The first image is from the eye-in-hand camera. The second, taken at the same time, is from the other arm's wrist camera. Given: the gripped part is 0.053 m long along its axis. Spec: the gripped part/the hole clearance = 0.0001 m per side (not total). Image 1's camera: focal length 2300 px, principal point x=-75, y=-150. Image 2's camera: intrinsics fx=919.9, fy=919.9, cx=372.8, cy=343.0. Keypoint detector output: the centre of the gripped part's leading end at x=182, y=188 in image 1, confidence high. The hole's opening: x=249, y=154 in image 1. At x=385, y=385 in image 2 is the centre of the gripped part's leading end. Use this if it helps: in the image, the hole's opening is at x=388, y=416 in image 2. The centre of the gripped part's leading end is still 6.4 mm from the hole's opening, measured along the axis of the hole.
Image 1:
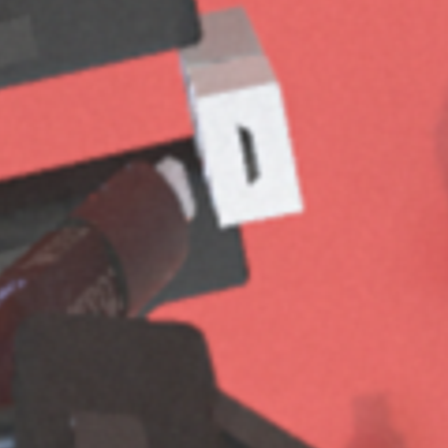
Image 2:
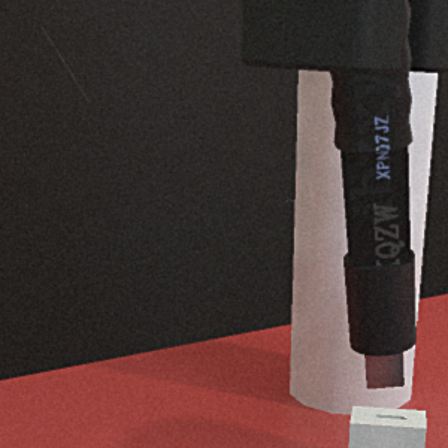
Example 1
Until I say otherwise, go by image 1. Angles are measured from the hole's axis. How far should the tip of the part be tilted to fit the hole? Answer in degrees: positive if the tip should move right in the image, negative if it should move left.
-21°
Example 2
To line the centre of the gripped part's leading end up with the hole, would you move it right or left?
right
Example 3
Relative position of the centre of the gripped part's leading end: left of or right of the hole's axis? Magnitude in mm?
left, 5.3 mm
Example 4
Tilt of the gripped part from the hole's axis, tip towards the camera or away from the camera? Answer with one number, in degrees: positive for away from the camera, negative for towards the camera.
7
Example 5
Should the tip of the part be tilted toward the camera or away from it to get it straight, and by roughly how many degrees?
Toward the camera, 7°
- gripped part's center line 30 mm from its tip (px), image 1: x=27, y=336
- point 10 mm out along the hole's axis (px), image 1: x=265, y=199
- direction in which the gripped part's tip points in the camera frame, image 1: [0.41, -0.16, 0.90]
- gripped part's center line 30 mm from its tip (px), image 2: x=374, y=172
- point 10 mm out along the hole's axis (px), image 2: x=393, y=345
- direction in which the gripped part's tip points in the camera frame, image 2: [0.04, 0.77, 0.64]
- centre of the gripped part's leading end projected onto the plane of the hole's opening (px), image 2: x=382, y=432
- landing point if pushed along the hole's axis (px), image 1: x=175, y=160
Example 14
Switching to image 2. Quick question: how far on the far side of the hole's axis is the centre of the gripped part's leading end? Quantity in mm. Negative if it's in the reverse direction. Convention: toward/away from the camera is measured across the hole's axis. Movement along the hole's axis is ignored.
-5.4
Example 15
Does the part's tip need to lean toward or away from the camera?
It needs to lean toward the camera.
